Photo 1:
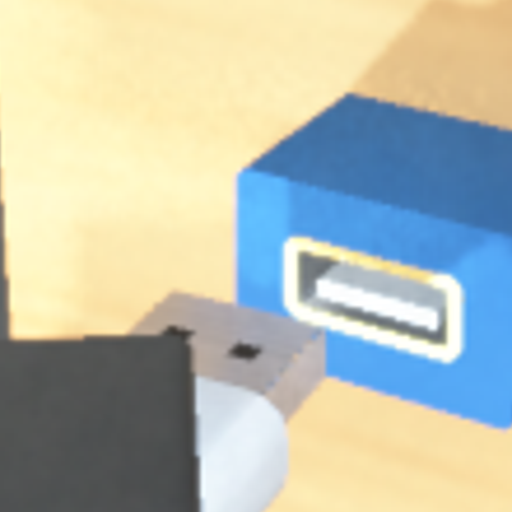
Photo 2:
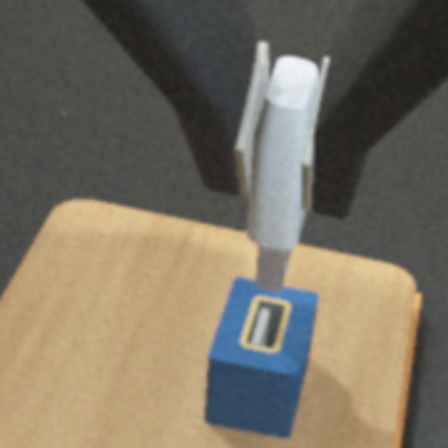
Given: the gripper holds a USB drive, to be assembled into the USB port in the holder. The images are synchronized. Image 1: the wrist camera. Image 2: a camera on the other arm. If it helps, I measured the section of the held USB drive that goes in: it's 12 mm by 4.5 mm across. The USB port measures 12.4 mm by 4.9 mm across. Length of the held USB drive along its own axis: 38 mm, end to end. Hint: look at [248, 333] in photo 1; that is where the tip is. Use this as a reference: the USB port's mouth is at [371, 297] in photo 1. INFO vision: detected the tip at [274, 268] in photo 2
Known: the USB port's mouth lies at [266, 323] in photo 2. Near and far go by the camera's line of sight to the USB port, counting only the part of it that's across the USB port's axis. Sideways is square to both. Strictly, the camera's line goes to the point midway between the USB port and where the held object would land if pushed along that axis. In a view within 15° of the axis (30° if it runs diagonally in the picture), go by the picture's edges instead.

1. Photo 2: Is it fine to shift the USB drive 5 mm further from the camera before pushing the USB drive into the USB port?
Not yet. That move goes the wrong way. Tilt the USB drive's rear end 5° further from the camera, pivoting on its tip. Move the USB drive 5 mm nearer to the camera. Then push it straight in.
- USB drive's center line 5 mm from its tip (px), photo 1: [215, 367]
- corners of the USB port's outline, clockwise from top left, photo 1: [296, 247], [450, 289], [448, 349], [296, 305]
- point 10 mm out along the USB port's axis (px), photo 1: [302, 359]
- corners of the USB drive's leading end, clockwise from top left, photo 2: [267, 243], [293, 248], [280, 294], [254, 288]
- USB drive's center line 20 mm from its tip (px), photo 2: [282, 177]
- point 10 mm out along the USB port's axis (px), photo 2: [271, 279]
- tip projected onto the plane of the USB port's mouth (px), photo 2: [269, 304]
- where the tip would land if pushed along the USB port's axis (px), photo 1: [307, 283]
